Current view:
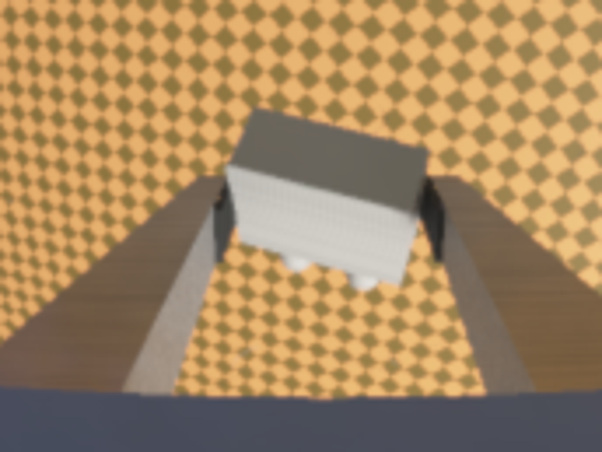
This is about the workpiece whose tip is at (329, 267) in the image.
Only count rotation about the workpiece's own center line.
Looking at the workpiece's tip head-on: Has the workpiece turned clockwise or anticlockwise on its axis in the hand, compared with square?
Anticlockwise

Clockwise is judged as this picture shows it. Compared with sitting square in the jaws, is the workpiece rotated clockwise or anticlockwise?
Clockwise
